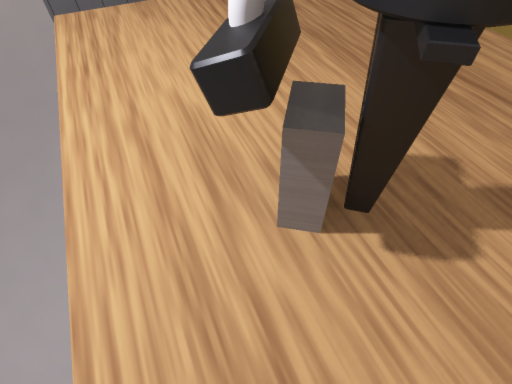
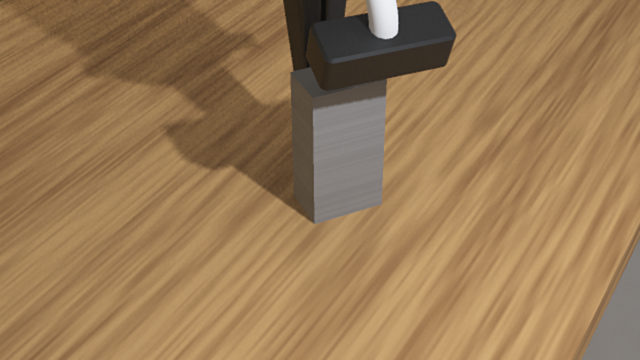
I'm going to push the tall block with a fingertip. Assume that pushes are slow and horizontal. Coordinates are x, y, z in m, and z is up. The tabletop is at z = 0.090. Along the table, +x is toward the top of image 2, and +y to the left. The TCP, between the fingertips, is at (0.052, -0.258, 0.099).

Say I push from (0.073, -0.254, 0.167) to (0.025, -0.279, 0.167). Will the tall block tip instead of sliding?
Yes.
